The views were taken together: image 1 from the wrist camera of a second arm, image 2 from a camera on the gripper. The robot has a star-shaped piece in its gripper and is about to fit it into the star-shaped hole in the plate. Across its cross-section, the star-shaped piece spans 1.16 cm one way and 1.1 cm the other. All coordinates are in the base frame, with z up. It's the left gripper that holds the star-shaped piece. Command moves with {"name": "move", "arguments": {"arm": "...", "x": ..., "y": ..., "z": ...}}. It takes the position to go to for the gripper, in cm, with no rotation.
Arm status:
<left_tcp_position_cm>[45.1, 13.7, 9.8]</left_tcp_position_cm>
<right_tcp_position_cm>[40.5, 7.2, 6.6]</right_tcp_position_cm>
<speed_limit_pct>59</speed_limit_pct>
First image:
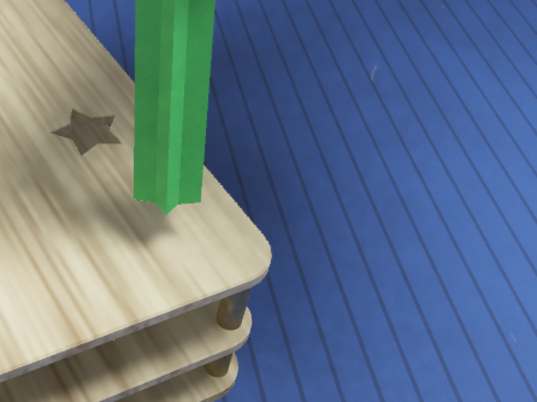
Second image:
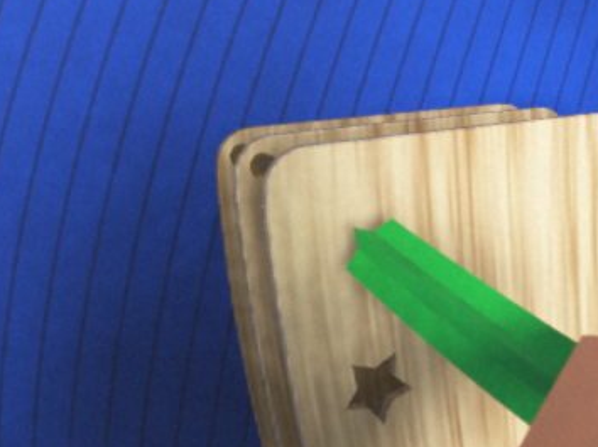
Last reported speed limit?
59%
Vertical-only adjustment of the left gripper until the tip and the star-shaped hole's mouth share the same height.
{"name": "move", "arguments": {"arm": "left", "x": 45.1, "y": 13.7, "z": 9.1}}
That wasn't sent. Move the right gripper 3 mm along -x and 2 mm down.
{"name": "move", "arguments": {"arm": "right", "x": 40.2, "y": 7.2, "z": 6.4}}
